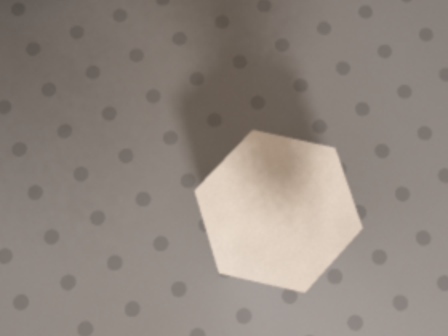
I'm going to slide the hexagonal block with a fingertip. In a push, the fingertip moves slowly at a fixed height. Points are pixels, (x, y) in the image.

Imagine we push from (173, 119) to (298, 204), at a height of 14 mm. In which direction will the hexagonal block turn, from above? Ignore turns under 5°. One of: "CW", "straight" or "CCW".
CW
